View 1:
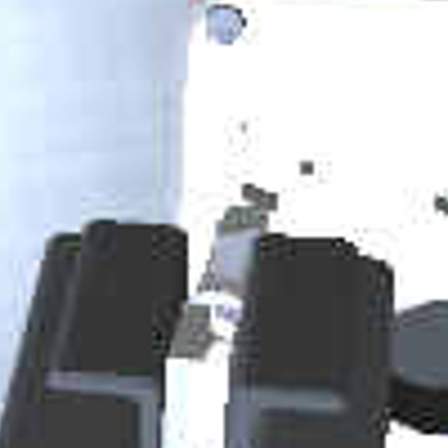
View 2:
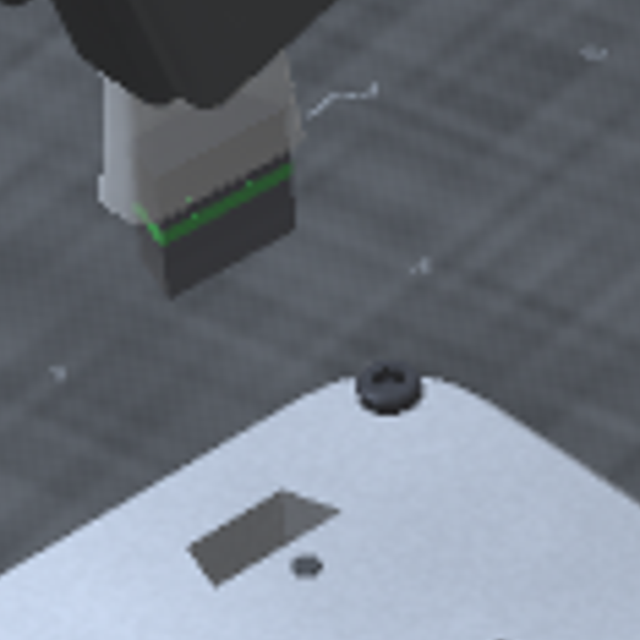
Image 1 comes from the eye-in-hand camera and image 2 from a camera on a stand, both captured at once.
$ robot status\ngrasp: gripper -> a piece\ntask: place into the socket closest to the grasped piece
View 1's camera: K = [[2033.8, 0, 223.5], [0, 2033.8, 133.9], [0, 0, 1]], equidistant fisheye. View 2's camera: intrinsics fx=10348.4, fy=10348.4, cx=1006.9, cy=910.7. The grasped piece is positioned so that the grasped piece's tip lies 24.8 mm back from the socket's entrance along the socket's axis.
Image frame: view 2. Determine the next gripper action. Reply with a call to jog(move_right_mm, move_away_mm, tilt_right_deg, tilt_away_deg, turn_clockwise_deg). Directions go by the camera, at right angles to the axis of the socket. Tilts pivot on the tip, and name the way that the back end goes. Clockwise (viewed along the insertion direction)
jog(1.3, 0.9, 0, -1, -1)
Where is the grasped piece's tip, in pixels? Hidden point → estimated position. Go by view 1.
(246, 247)
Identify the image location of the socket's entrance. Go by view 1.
(261, 163)
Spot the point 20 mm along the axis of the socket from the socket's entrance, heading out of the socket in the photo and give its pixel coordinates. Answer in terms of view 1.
(250, 218)
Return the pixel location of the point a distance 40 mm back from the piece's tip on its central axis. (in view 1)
(203, 395)
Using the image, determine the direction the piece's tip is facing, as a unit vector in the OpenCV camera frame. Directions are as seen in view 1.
[0.10, -0.26, 0.96]
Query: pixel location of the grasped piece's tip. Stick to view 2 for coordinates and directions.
(211, 252)
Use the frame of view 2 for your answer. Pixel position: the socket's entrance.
(256, 533)
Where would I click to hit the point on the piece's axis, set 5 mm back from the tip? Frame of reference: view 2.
(205, 190)
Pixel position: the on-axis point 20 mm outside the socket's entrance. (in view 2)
(235, 300)
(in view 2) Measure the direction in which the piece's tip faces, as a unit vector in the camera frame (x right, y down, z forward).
[0.03, 0.76, 0.65]
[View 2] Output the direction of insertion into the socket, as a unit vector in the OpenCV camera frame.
[0.02, 0.74, 0.67]
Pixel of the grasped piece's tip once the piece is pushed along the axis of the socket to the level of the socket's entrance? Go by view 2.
(238, 543)
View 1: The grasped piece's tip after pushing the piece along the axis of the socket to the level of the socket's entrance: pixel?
(260, 176)
